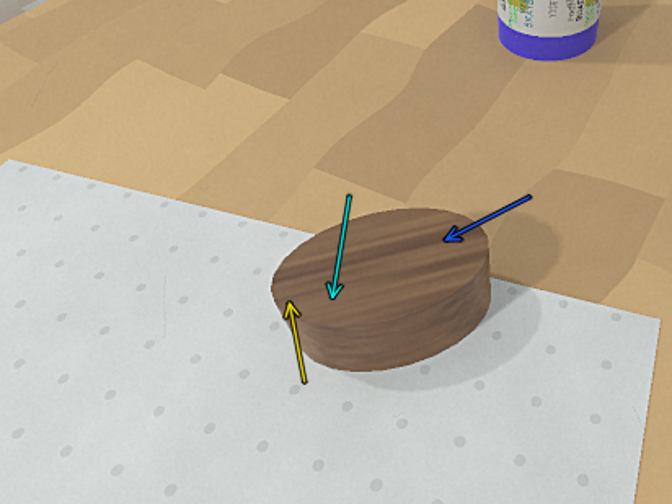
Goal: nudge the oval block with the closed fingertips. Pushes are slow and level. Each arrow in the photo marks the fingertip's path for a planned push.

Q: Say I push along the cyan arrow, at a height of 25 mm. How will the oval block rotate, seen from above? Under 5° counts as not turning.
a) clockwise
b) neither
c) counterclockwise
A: c
